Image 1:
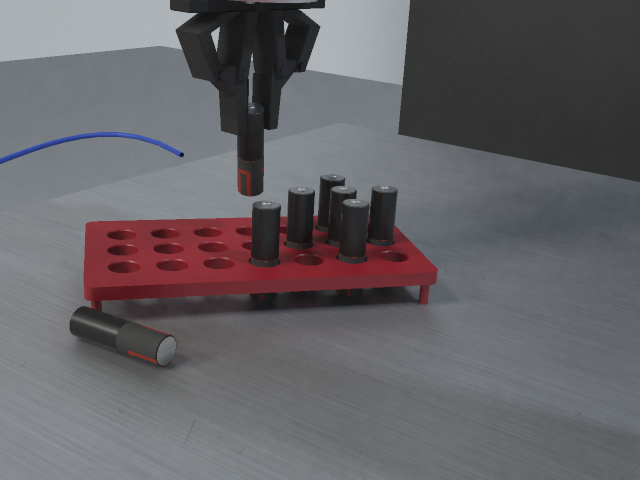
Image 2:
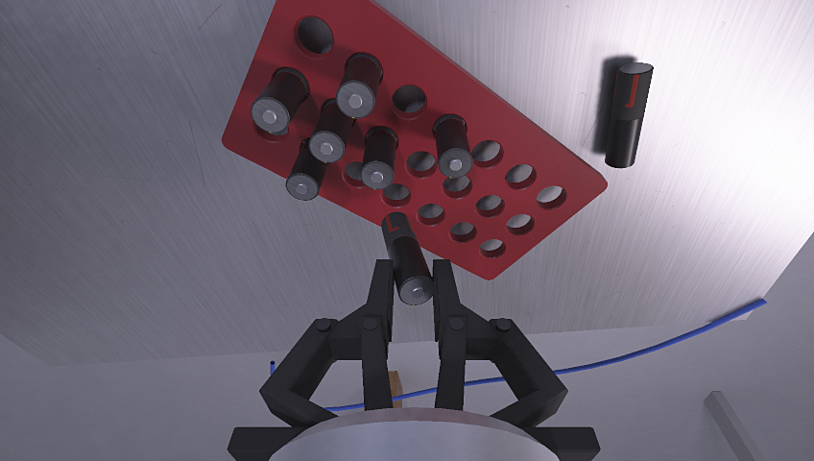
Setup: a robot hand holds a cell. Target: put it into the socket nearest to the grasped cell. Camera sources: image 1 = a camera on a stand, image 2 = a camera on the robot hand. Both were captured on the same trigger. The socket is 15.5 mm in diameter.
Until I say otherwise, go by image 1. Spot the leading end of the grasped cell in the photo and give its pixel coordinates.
(250, 190)
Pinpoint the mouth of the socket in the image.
(249, 230)
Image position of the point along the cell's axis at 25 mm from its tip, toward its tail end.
(250, 150)
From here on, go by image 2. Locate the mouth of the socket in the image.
(395, 196)
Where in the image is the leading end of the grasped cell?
(395, 224)
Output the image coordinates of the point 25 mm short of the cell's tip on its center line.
(404, 253)
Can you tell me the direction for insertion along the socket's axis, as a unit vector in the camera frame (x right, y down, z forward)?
[0.00, -0.65, 0.76]
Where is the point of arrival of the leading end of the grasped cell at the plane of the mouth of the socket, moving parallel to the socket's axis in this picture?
(397, 195)
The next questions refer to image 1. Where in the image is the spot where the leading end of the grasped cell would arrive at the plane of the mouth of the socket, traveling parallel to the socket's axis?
(249, 231)
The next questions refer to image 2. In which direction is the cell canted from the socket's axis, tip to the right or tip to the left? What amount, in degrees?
10.8° left
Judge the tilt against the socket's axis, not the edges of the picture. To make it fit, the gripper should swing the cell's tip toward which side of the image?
Right
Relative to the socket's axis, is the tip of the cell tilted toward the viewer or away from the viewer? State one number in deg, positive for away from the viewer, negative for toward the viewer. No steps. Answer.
10.0
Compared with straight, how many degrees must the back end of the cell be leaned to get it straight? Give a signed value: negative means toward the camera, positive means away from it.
+10.0°
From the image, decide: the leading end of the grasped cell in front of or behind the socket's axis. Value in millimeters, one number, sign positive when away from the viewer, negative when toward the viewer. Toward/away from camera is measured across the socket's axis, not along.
-0.8
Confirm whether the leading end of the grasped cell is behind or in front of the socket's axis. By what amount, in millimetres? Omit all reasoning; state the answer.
0.8 mm in front
